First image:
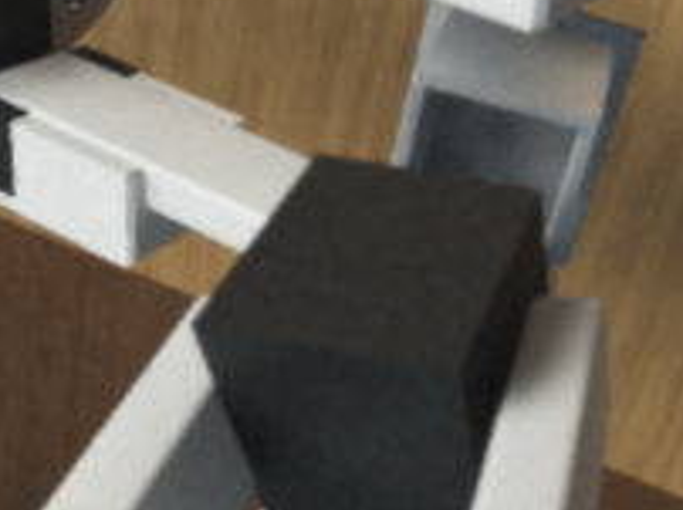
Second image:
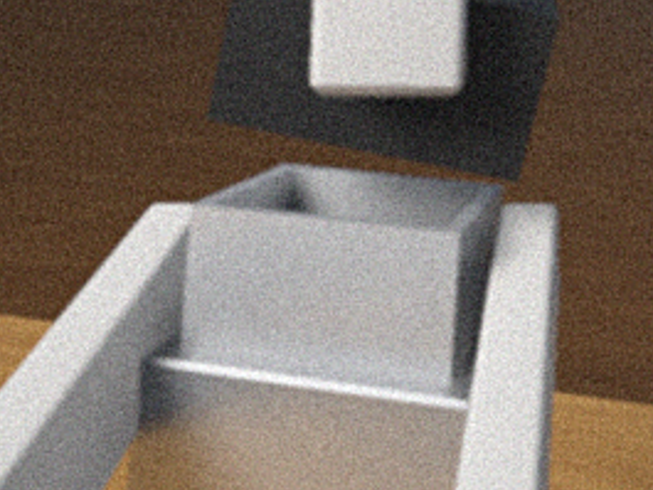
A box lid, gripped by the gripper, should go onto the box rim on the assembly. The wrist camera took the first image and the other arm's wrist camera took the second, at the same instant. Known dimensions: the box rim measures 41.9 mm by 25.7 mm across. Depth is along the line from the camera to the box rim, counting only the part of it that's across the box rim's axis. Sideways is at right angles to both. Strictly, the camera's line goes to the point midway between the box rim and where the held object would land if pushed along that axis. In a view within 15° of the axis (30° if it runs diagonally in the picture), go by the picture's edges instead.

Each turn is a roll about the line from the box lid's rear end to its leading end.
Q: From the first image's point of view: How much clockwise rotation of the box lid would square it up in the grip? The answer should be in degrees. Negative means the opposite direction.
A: -2.5
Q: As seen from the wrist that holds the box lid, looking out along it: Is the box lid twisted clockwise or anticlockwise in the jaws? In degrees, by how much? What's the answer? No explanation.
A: clockwise, 2.5 degrees
